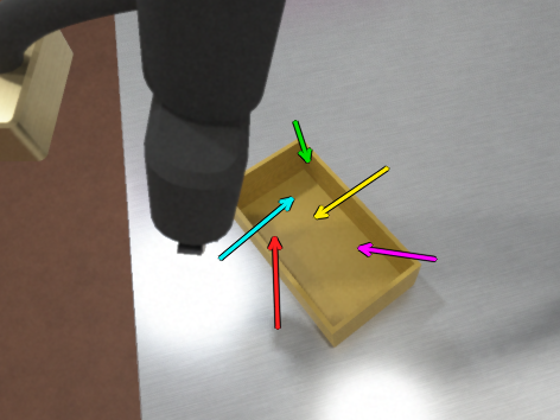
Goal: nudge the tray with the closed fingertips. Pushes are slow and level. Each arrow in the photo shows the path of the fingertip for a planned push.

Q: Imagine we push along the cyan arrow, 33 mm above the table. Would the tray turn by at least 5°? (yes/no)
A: yes
